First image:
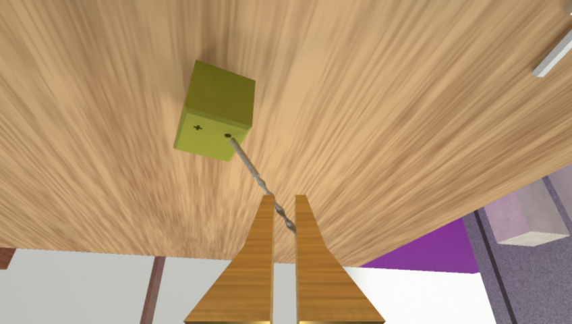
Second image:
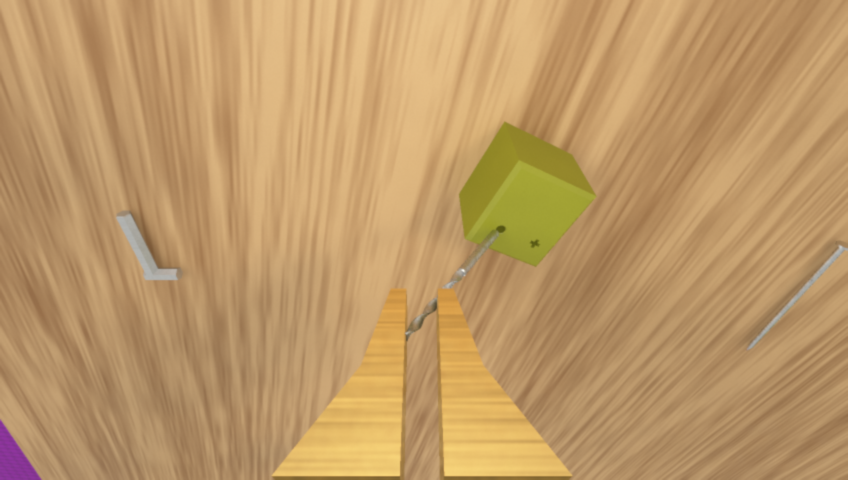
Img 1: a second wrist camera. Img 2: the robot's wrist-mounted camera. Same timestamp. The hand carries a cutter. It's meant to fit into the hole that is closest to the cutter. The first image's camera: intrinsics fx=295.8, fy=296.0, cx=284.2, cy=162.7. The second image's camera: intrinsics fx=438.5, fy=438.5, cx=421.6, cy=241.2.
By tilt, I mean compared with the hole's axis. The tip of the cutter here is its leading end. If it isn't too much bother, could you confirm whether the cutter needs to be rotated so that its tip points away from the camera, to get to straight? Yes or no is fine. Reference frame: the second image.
No
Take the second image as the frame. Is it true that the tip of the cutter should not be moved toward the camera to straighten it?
No
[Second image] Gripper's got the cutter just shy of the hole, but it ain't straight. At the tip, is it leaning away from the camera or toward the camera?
Away
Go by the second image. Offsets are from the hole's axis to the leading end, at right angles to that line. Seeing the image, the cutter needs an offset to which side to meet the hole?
The right
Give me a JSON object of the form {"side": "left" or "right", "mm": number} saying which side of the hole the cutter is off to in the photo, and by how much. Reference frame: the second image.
{"side": "left", "mm": 2.2}
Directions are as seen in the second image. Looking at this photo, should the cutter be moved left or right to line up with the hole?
It should be moved right.
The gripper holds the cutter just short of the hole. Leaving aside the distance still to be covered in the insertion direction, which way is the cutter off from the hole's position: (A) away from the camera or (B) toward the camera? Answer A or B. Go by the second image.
B
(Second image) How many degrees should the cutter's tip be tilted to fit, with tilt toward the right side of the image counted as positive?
-32°
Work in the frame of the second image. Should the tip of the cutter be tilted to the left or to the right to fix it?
The tip should be tilted to the left.
